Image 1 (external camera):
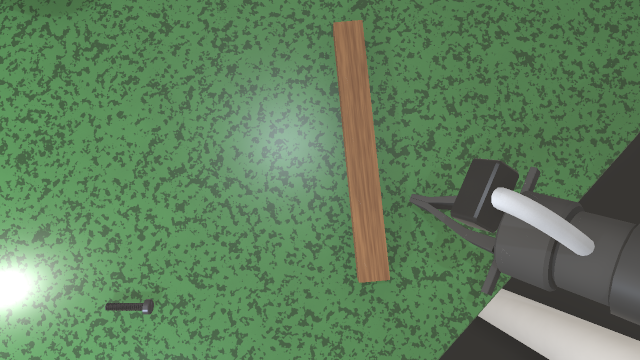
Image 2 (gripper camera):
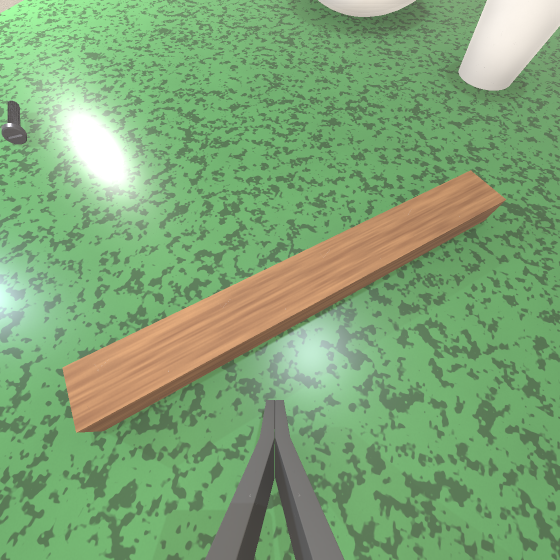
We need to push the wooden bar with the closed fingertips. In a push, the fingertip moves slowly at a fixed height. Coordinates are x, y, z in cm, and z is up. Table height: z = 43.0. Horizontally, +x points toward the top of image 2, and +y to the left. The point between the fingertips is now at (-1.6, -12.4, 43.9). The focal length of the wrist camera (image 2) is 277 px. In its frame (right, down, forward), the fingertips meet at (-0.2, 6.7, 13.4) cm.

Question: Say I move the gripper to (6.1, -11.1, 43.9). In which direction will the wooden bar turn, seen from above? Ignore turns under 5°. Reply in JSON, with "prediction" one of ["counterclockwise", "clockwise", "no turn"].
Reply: {"prediction": "clockwise"}
